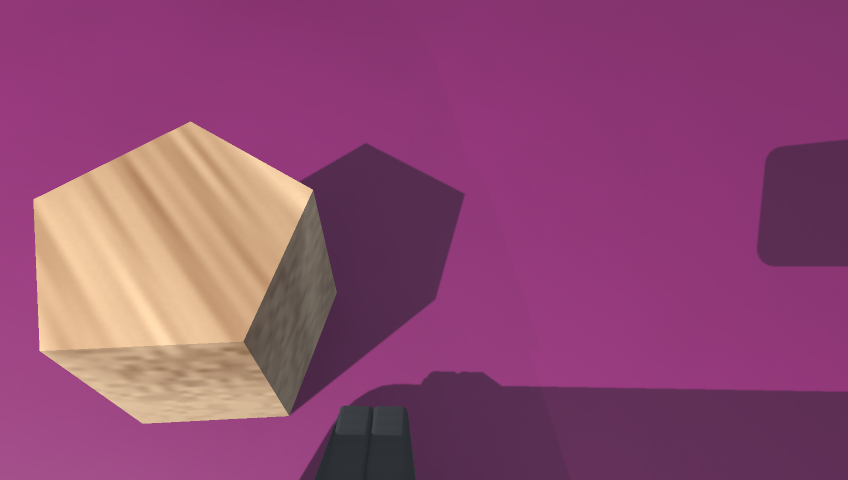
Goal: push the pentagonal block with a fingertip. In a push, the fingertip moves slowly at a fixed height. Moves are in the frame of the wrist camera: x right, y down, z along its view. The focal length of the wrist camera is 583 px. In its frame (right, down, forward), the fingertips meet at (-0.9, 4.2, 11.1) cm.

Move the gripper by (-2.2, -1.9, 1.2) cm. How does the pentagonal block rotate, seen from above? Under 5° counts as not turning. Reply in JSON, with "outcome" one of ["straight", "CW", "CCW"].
{"outcome": "straight"}
